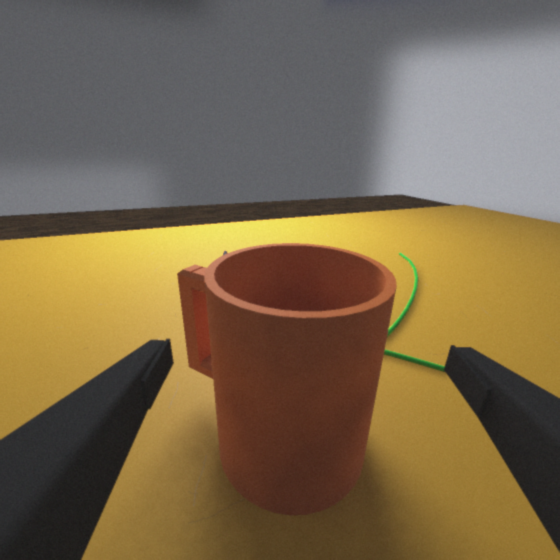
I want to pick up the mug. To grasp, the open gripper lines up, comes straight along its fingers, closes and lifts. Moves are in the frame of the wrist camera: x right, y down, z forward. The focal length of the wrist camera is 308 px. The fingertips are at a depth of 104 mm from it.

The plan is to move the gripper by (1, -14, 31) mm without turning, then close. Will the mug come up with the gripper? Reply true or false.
true

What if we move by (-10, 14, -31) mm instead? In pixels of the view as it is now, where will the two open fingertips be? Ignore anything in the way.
(82, 438) and (475, 448)

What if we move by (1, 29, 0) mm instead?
(176, 437) and (450, 443)

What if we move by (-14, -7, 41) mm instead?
(172, 315) and (369, 319)

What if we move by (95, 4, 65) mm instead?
(385, 330) and (554, 333)

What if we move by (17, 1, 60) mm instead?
(242, 327) and (416, 331)

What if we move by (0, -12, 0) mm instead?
(172, 314) and (446, 320)
